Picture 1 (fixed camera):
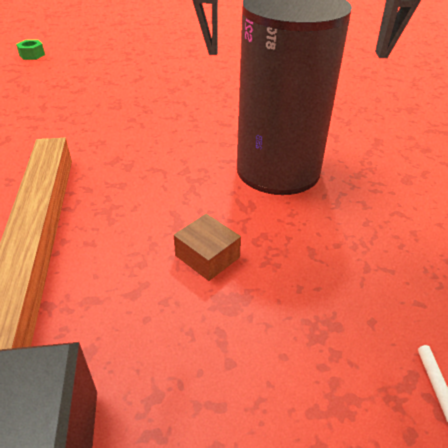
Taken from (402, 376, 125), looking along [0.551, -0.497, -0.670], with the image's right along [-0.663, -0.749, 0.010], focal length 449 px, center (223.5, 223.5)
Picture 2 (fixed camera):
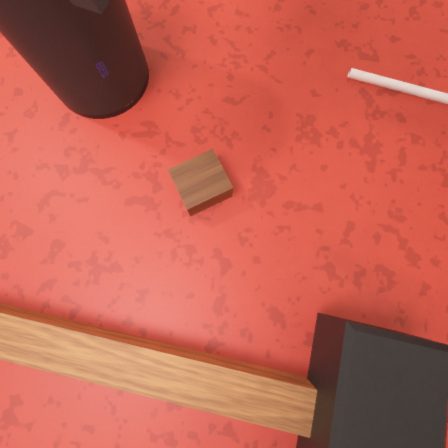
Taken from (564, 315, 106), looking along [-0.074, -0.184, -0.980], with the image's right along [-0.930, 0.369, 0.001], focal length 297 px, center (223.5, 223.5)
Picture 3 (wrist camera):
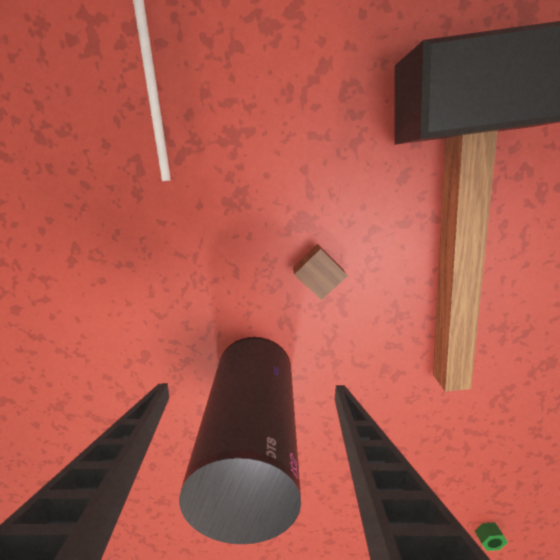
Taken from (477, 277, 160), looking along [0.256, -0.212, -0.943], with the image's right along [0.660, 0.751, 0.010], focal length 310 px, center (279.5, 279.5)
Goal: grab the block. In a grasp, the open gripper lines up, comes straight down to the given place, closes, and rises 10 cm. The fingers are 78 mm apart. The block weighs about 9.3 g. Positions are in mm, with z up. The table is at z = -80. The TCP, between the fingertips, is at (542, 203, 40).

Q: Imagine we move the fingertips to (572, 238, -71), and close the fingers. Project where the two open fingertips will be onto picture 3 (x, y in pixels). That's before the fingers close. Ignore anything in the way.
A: (271, 297) and (367, 298)

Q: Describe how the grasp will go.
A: It slips out as the fingers close.
